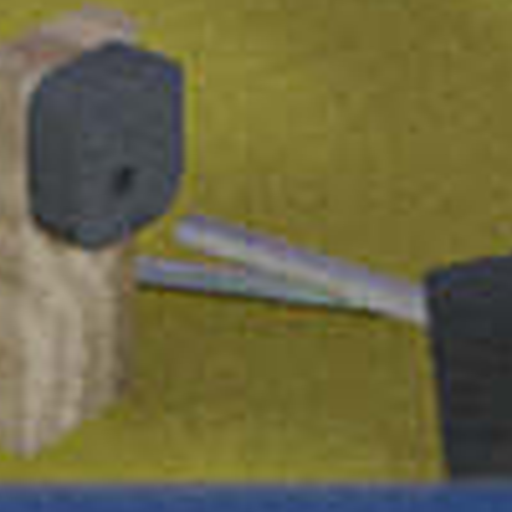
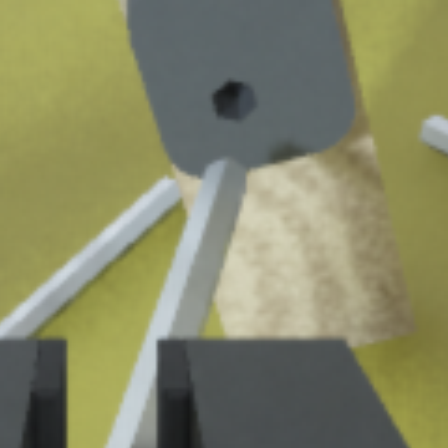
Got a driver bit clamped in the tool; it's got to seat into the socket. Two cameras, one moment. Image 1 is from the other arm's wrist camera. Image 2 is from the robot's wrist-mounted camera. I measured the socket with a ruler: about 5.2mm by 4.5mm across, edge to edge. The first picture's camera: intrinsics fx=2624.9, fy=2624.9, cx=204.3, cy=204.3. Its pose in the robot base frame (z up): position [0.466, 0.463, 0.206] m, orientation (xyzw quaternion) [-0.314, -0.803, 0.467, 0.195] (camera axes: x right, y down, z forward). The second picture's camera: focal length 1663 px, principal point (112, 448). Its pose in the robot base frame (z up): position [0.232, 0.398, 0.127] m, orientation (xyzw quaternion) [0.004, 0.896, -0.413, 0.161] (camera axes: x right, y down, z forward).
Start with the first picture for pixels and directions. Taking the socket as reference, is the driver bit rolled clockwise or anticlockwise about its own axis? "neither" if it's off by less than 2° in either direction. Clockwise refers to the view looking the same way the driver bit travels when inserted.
Clockwise
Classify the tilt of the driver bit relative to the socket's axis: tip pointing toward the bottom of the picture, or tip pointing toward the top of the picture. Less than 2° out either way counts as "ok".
Down
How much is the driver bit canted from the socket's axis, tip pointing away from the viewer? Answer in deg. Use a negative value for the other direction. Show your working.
Tip at (187, 229)
30 mm back along its center line: (355, 285)
If it were straight, that would be at (378, 310)
The difference has a component of 25.7 px toward the viewer
At about 4.04 px/mm, that's 25.7 / 4.04 = 6.4 mm
Its tail end leans asin(6.4 / 30) = 12° that way, so its tip points away from the viewer
Final answer: 12
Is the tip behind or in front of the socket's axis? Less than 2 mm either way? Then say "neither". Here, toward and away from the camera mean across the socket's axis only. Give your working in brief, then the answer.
The first picture: tip at (187, 229), socket at (123, 182)
The second picture: tip at (227, 177), socket at (234, 101)
Let g be the gap along the axis, d the offset away from the first picture's camera, and s the offset downward in the first picture
s ≈ 2.4 mm
In the first picture it looks 9.9 mm out along the axis: 0.82 g + 0.57 d = 9.9
In the second picture it looks -1.6 mm across the axis (right is positive): 0.89 d - 0.46 s = -1.6
Solving: g = 12.5 mm, d = -0.6 mm
Final answer: neither
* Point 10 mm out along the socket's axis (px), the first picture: (182, 206)
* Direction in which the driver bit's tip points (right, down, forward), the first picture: [-0.67, -0.22, 0.71]
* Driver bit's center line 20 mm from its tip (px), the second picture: (199, 262)
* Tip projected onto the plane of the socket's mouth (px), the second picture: (221, 118)
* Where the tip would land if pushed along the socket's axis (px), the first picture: (113, 197)
